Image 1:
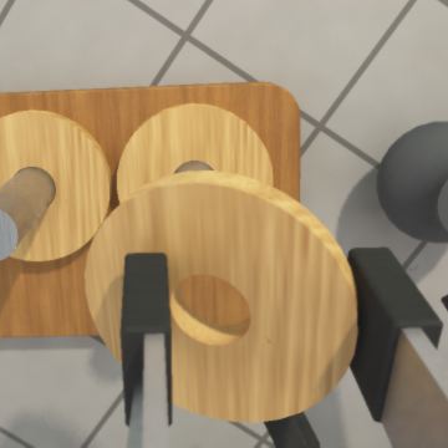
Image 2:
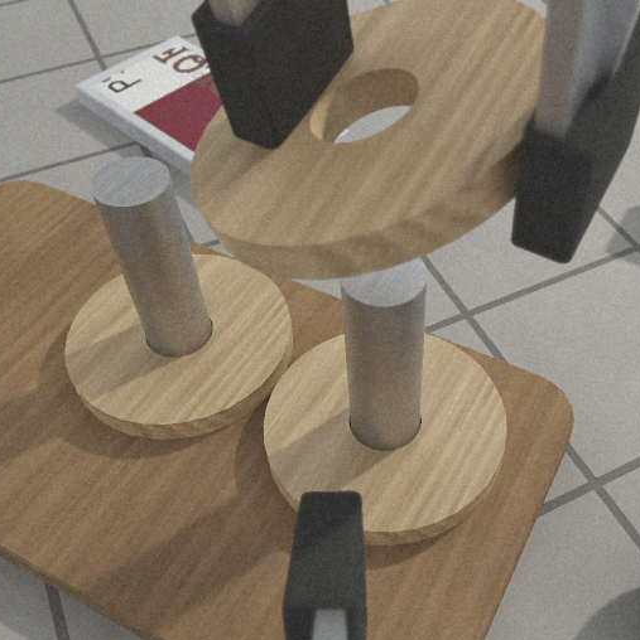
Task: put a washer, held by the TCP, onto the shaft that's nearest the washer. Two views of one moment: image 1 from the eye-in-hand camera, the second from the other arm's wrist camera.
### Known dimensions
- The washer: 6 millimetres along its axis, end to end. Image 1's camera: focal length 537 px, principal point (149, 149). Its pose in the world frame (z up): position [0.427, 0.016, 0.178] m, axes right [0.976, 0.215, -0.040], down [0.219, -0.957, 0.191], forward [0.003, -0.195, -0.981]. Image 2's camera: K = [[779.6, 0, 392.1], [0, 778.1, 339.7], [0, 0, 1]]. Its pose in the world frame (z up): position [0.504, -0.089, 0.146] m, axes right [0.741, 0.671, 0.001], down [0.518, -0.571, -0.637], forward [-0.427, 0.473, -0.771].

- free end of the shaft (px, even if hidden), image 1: (202, 228)
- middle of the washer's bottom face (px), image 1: (217, 292)
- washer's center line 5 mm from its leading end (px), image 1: (210, 307)
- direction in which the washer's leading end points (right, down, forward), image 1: [0.34, -0.33, 0.88]
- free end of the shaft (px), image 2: (383, 274)
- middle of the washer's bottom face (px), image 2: (380, 141)
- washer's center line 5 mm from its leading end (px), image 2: (366, 110)
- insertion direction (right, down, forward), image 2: [0.00, 0.64, 0.77]
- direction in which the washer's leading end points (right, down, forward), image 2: [0.34, 0.61, 0.72]
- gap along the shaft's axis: 27.8 mm
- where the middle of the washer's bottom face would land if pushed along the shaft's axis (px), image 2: (382, 287)
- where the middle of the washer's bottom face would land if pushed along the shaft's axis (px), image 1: (207, 239)

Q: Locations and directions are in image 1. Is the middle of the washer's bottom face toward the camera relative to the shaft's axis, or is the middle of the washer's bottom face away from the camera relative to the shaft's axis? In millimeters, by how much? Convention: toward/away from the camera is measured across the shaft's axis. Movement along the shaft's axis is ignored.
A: away, 2.9 mm

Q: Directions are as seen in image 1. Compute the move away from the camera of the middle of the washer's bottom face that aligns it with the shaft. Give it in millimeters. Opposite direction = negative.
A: -2.9

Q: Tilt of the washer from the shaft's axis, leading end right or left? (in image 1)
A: right

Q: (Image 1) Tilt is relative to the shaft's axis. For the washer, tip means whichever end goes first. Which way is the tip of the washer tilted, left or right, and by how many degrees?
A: Right, 19 degrees

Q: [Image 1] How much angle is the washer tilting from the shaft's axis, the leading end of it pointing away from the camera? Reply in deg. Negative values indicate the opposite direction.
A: -6

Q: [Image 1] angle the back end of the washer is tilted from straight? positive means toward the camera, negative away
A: -6°

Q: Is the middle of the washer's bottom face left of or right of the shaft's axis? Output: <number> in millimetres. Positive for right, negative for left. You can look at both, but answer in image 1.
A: 0.8

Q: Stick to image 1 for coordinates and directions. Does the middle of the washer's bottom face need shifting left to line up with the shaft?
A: yes

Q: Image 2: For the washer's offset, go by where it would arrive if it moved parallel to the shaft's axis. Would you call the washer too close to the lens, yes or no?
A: Yes

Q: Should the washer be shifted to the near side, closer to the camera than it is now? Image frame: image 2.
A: No
